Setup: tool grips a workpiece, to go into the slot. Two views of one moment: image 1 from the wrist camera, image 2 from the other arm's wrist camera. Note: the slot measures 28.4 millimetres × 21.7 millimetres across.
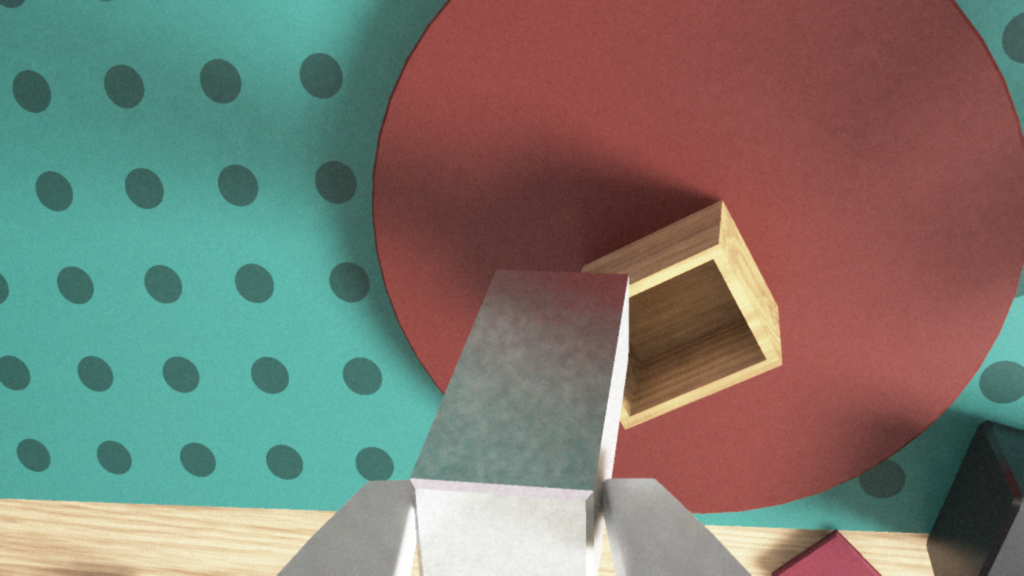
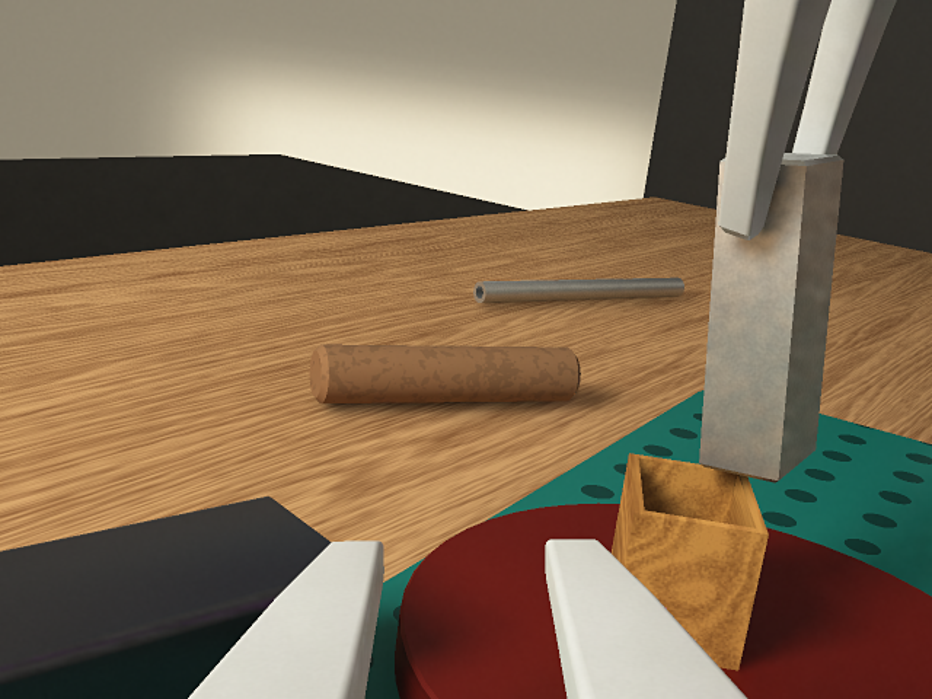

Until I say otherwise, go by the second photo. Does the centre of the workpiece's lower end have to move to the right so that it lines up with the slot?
No
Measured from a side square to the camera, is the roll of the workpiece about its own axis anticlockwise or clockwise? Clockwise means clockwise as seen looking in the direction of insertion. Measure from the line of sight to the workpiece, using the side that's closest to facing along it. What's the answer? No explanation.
Clockwise
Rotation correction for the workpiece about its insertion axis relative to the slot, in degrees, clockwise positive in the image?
-28.7
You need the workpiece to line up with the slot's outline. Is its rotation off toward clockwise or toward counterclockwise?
It's off toward clockwise.
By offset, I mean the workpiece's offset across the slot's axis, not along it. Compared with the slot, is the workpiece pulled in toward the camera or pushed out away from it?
Pushed out
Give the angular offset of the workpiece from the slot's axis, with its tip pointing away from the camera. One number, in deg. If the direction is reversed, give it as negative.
-0.3
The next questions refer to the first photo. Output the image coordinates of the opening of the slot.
[670, 340]
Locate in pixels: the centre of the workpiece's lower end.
[563, 311]
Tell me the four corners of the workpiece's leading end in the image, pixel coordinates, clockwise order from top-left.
[502, 272], [624, 276], [623, 351], [506, 345]
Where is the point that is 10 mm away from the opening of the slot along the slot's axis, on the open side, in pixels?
[666, 362]
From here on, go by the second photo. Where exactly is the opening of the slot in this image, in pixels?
[693, 490]
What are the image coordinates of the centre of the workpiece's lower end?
[758, 460]
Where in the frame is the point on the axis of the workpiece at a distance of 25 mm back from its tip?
[767, 348]
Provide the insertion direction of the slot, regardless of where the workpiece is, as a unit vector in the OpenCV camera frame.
[-0.12, 0.95, 0.28]
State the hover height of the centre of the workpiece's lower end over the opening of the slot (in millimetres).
3.7
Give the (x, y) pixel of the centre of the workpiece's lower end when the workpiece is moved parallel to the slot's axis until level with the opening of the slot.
[754, 476]
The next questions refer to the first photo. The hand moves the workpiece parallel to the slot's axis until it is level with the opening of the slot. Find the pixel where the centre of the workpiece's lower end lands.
[566, 304]
